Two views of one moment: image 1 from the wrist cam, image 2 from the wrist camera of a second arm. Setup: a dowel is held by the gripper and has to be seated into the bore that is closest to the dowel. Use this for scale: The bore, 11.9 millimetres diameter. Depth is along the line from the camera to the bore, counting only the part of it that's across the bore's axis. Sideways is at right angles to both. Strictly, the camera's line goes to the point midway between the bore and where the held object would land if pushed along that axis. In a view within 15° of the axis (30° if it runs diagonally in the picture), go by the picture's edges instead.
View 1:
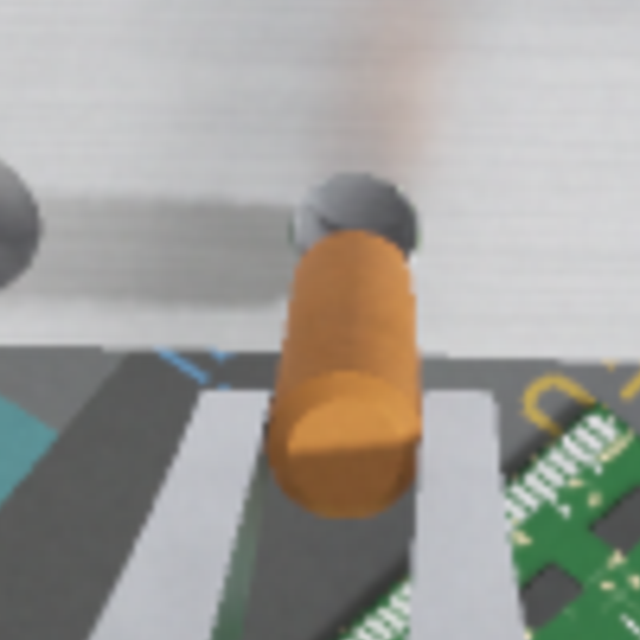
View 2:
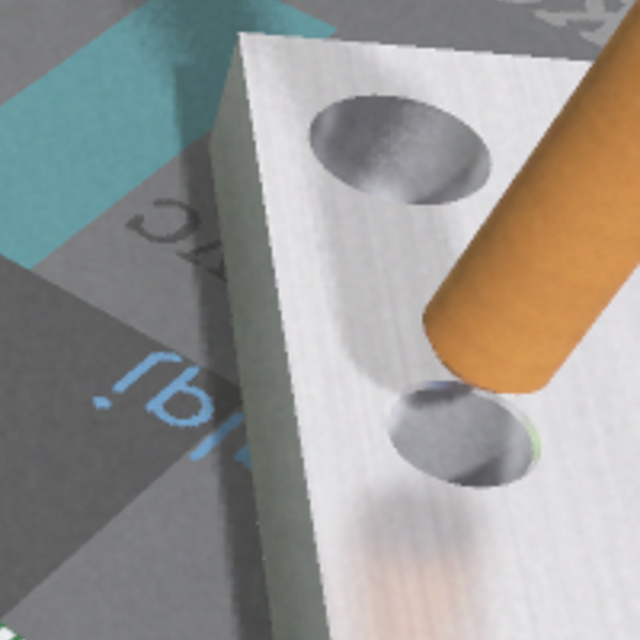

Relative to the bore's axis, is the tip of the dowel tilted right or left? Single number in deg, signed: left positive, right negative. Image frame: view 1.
1

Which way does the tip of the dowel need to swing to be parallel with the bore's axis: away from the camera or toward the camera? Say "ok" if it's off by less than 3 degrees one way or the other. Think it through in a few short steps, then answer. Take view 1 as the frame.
Tip at (353, 285)
30 mm back along its center line: (347, 395)
If it were straight, that would be at (328, 466)
The difference has a component of 69.0 px toward the camera
At about 11.1 px/mm, that's 69.0 / 11.1 = 6.2 mm
Its tail end leans asin(6.2 / 30) = 12° that way, so its tip points away from the camera
So: toward

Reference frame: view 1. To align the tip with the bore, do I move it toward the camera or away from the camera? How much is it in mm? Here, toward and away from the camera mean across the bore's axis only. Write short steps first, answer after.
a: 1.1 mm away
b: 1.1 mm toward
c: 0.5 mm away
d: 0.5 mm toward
View 1: tip at (353, 285), bore at (355, 233)
View 2: tip at (478, 355), bore at (461, 432)
Let g be the gap along the axis, d the offset away from view 1's camera, and s the offset to the right in view 1
s ≈ 0.5 mm
In view 1 it looks 4.8 mm out along the axis: 0.45 g + 0.89 d = 4.8
In view 2 it looks 6.1 mm out along the axis: 0.78 g - 0.16 d - 0.61 s = 6.1
Solving: g = 8.4 mm, d = 1.1 mm
So: b

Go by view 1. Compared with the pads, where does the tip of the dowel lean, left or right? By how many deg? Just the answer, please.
left, 3 degrees

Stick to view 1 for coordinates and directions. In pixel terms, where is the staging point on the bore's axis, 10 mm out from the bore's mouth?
(348, 281)

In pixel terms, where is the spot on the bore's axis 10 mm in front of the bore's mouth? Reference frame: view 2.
(498, 339)

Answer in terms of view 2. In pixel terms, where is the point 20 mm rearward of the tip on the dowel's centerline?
(615, 166)

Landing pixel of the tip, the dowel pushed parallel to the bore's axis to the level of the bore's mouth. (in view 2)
(447, 434)

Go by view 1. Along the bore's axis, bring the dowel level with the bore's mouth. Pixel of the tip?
(358, 243)

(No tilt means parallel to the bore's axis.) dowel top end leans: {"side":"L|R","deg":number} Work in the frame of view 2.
{"side":"R","deg":12}
